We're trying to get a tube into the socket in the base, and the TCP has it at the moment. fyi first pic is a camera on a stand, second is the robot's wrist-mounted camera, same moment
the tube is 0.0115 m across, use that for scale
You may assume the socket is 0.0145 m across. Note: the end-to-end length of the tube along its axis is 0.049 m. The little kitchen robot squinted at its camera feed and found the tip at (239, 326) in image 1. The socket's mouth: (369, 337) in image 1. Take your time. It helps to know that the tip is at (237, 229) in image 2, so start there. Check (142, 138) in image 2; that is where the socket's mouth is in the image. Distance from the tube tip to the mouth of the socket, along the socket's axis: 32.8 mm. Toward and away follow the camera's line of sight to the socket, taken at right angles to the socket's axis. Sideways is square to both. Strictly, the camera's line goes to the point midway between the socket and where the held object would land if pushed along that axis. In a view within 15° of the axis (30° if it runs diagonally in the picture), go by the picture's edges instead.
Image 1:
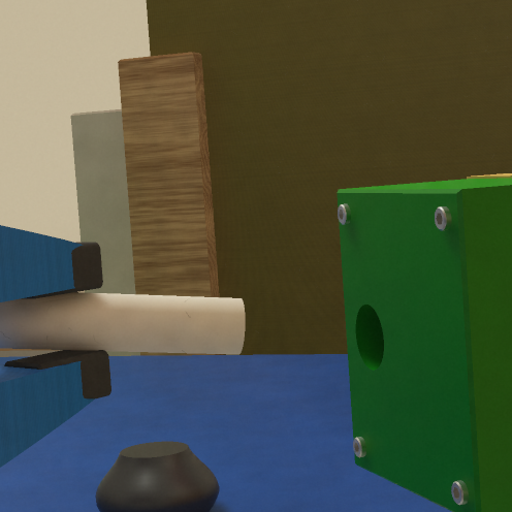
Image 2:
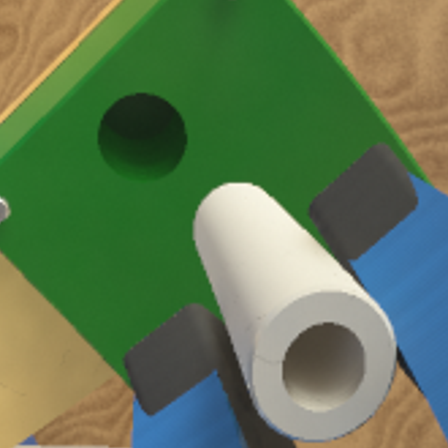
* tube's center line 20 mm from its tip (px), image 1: (141, 323)
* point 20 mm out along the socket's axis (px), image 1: (284, 347)
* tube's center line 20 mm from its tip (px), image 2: (263, 267)
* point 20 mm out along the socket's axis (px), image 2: (147, 180)
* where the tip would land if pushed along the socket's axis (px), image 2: (210, 149)
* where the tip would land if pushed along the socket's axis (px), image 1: (385, 308)
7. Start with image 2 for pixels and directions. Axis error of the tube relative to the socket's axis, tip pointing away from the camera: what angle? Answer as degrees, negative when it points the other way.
10.9
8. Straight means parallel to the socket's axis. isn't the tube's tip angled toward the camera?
no
